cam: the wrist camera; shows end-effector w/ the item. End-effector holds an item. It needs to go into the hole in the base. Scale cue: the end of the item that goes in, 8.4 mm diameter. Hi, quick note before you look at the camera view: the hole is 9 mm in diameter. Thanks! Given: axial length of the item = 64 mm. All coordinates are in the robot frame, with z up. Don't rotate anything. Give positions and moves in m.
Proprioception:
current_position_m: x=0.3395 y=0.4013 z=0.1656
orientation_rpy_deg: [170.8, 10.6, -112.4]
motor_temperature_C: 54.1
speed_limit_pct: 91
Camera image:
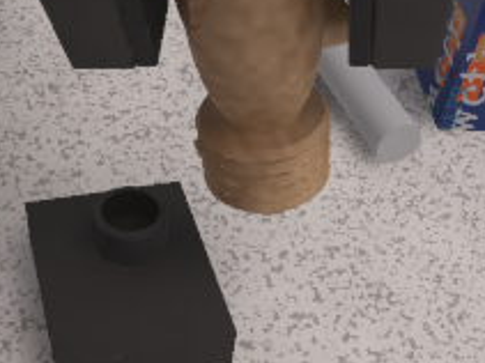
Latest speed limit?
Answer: 91%
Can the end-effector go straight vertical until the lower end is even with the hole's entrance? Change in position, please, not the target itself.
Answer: x=0.0000 y=0.0000 z=-0.0108
